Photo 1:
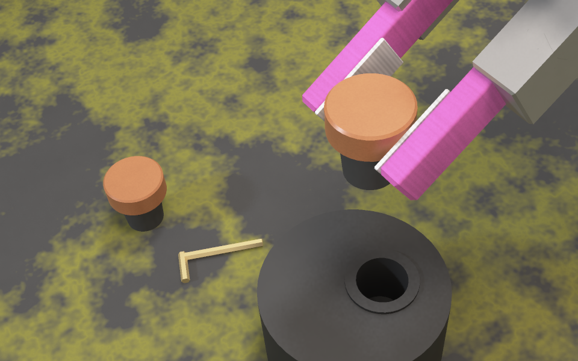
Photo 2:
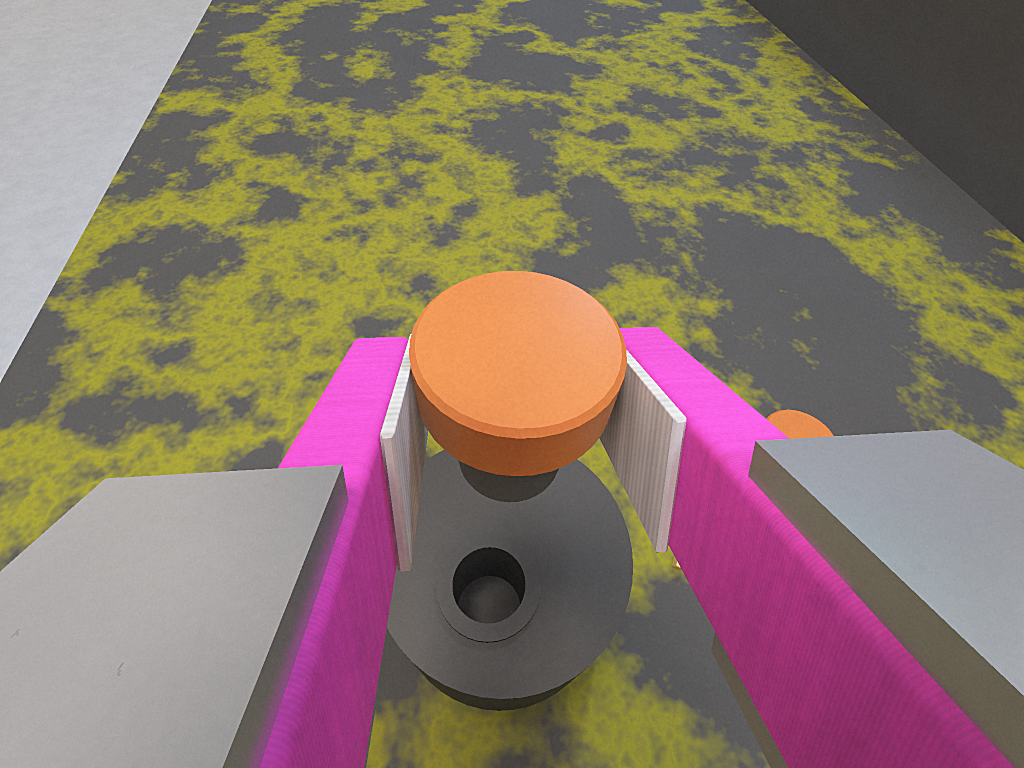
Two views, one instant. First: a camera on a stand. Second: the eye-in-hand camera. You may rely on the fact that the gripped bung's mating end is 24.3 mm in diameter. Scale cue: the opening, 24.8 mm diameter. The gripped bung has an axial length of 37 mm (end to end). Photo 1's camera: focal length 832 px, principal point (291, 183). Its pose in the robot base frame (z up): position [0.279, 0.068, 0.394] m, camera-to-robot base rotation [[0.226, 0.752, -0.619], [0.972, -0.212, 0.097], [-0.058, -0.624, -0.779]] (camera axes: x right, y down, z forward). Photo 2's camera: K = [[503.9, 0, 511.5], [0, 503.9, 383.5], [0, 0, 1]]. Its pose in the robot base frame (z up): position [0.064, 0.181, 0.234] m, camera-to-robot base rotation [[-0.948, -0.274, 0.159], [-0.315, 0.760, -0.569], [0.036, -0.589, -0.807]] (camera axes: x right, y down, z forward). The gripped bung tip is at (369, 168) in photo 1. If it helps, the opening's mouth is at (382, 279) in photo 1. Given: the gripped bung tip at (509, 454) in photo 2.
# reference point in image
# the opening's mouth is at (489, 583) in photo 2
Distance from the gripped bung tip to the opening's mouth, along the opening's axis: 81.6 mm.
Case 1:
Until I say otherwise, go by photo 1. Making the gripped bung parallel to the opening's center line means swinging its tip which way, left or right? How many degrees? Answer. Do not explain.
1° left
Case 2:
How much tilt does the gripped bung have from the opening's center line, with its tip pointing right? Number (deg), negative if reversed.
1
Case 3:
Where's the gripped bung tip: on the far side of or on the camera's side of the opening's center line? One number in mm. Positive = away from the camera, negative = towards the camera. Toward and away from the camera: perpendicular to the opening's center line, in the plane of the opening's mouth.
0
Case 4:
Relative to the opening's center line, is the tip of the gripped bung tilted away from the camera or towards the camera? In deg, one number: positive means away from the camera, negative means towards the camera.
0
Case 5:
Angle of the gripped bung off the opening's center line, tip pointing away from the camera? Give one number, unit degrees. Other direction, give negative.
0
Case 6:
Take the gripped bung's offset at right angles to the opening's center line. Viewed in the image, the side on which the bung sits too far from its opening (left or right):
Left
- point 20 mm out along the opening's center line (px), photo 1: (383, 256)
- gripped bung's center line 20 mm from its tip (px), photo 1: (370, 135)
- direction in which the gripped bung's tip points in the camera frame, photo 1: [0.07, 0.63, 0.78]
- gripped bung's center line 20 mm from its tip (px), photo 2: (513, 401)
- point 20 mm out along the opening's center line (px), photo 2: (488, 566)
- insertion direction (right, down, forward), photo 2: [-0.04, 0.59, 0.81]
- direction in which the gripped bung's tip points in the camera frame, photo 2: [-0.04, 0.59, 0.80]
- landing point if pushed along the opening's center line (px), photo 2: (501, 567)
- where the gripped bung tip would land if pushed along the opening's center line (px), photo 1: (367, 278)
